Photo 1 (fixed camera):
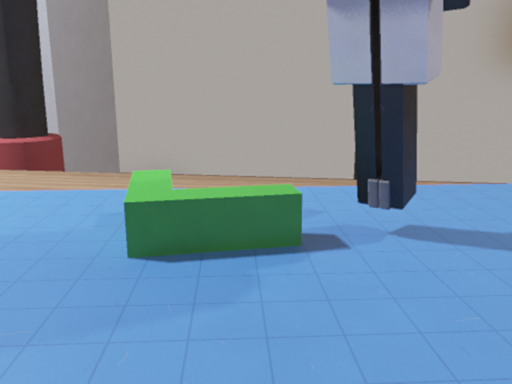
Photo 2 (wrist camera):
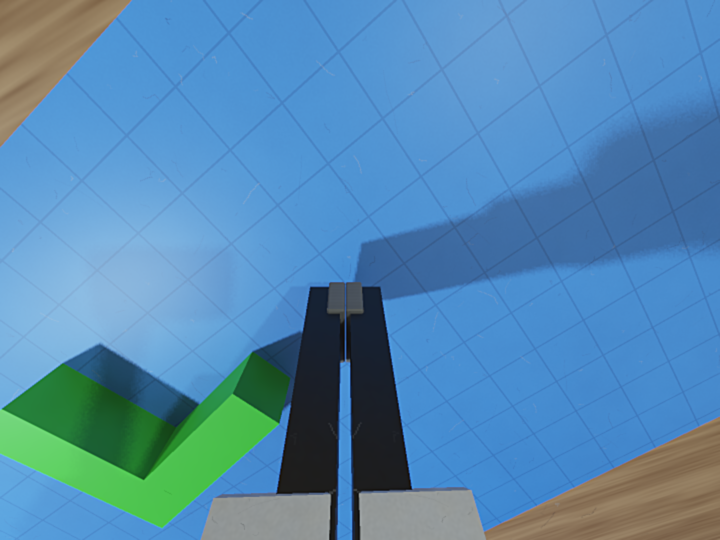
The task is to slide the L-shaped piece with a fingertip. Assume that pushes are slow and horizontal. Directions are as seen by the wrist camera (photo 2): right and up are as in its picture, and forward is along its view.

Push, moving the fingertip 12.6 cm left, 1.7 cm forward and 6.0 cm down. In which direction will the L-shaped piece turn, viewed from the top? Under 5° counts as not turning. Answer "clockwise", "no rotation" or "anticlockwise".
anticlockwise
